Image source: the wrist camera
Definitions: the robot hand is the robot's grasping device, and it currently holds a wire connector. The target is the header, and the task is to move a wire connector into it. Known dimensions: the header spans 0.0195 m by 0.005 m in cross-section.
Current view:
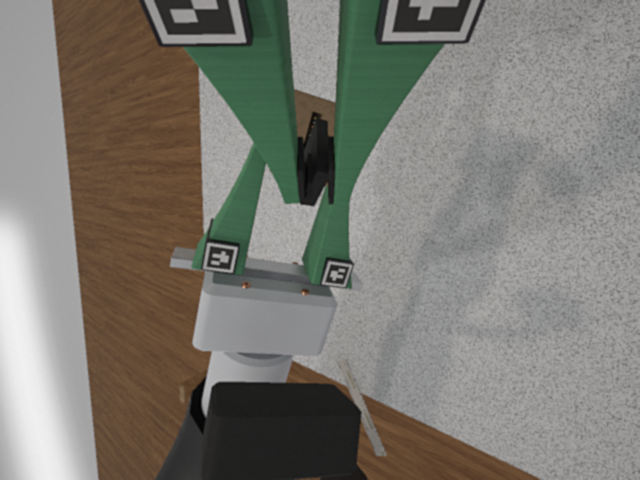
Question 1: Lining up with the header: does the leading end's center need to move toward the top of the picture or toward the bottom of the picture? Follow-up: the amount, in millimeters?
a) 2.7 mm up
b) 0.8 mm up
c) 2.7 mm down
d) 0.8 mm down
c
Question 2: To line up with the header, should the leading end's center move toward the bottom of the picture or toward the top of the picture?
Down
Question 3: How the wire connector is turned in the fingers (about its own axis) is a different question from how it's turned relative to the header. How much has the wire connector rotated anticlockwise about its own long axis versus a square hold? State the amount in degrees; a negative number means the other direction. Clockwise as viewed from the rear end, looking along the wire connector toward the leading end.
-18
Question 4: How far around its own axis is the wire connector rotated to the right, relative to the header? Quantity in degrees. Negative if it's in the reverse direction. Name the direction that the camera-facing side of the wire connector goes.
-4
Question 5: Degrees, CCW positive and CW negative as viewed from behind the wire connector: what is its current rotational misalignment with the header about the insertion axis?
4°
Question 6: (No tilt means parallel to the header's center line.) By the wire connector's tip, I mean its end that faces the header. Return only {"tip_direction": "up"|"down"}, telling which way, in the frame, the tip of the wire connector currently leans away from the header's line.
{"tip_direction": "up"}
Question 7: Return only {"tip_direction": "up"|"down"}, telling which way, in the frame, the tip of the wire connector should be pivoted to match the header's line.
{"tip_direction": "down"}
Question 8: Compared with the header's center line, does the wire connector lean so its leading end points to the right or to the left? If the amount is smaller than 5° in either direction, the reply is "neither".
Right
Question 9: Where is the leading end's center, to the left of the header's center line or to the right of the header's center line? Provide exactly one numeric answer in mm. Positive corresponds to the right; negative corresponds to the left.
-2.7
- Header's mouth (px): (311, 133)
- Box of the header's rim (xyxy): [301, 111, 322, 154]
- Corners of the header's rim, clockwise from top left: (312, 111), (322, 114), (311, 154), (301, 152)
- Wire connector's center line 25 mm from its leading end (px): (315, 184)
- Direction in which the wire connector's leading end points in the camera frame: [-0.02, -0.87, 0.49]
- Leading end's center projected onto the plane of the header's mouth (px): (306, 127)
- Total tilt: 34°
